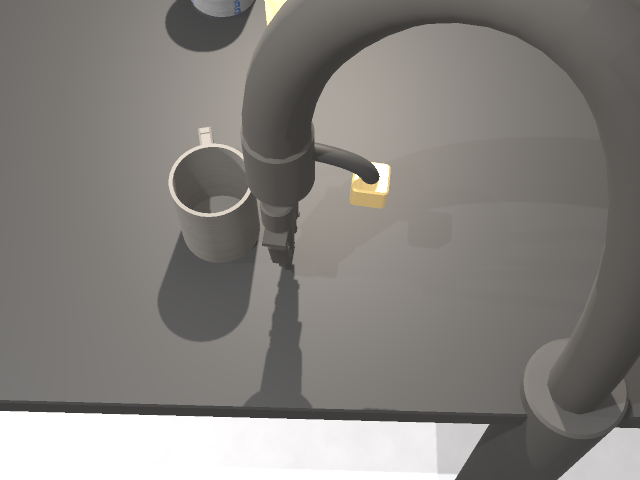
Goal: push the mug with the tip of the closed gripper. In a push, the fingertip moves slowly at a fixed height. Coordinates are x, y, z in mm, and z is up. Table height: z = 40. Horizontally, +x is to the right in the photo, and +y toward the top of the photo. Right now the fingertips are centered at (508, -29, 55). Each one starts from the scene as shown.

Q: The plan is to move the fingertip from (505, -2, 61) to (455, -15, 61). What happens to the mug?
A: It slides, and turns clockwise by about 20° (seen from above).

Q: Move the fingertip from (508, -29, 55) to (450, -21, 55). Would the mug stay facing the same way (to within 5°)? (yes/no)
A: no

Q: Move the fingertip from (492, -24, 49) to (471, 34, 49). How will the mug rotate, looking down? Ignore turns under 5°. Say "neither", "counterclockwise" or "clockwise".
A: counterclockwise

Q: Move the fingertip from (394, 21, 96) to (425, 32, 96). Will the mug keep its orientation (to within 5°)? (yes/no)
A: no
